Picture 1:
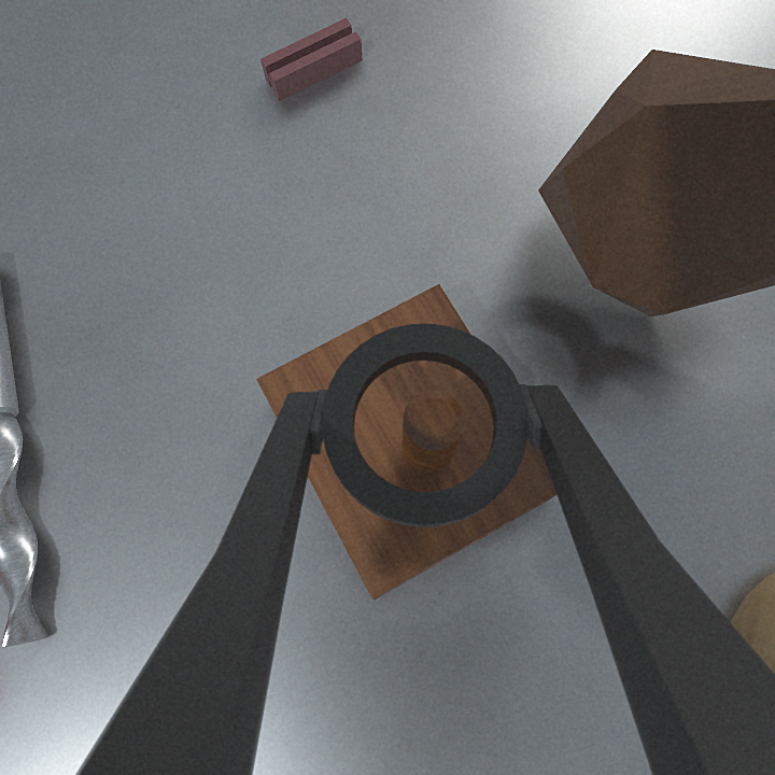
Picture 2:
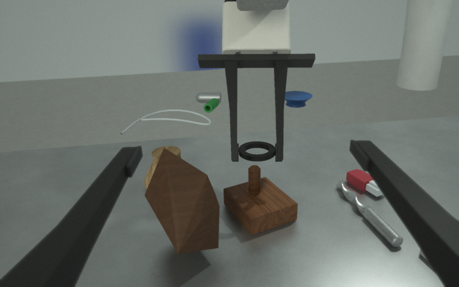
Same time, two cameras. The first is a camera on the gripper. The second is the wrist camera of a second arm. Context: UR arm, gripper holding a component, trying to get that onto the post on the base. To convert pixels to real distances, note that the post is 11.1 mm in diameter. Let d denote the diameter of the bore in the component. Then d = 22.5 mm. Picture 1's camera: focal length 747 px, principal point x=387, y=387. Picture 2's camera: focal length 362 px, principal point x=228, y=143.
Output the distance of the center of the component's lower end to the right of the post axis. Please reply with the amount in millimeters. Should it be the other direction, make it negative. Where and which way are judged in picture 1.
-2
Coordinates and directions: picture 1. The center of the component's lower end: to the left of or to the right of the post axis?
left
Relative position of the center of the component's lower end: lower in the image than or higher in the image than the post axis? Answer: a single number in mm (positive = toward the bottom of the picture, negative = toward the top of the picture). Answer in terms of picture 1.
+4
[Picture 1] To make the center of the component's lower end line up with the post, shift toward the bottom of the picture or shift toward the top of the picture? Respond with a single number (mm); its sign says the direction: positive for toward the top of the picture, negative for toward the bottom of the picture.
+4
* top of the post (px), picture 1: x=434, y=417
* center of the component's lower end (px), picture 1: x=423, y=426
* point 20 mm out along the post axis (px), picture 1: x=440, y=385
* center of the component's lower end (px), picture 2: x=256, y=153
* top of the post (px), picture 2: x=254, y=167
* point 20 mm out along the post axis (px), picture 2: x=254, y=146
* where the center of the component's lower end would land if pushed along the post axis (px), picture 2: x=256, y=164
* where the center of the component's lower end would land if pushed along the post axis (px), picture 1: x=421, y=441
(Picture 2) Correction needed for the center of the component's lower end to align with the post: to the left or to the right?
left
